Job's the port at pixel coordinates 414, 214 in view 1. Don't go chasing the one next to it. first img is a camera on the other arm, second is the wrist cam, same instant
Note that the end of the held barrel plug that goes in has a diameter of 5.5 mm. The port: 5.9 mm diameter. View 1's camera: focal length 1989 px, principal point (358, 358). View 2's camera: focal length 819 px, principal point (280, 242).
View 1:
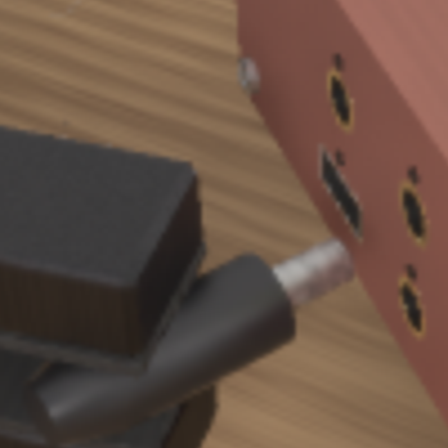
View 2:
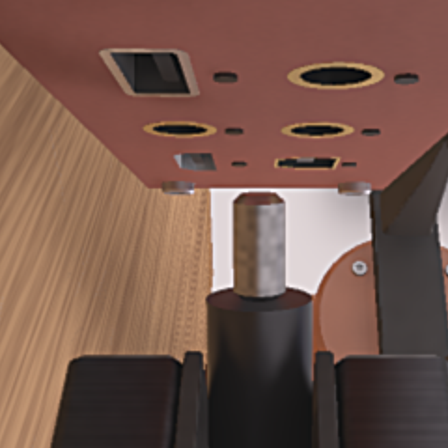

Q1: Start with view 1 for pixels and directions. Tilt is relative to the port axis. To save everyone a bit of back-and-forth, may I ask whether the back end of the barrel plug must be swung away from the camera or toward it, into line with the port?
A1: Away
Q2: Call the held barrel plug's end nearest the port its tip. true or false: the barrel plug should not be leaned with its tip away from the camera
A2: true
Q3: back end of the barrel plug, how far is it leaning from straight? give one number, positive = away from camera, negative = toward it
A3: -11°
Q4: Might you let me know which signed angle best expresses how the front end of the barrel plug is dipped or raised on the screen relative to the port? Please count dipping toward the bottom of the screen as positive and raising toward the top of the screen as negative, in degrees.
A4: -10°
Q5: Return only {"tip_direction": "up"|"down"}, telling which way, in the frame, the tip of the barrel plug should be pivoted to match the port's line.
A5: {"tip_direction": "down"}
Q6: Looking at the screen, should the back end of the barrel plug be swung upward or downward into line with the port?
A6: upward
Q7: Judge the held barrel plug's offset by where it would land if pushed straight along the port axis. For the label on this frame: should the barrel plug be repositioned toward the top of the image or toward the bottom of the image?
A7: Top
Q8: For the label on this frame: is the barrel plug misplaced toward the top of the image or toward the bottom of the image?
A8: Bottom
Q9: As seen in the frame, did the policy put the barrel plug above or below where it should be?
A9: Below
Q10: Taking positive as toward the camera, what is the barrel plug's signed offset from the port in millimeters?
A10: -6 mm
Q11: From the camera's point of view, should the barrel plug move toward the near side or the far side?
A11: Toward the near side.
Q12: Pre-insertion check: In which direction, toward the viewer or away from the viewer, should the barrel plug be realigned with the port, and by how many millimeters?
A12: Toward the viewer, 6 mm
